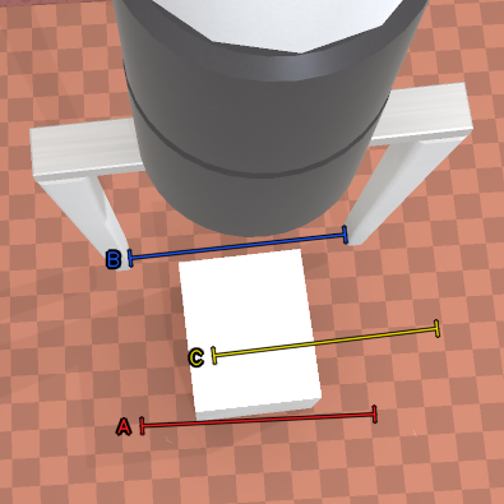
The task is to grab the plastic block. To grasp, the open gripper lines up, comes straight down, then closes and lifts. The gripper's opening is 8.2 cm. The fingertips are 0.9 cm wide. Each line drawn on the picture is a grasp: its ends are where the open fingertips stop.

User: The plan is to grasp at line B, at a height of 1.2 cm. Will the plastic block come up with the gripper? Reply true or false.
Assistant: false
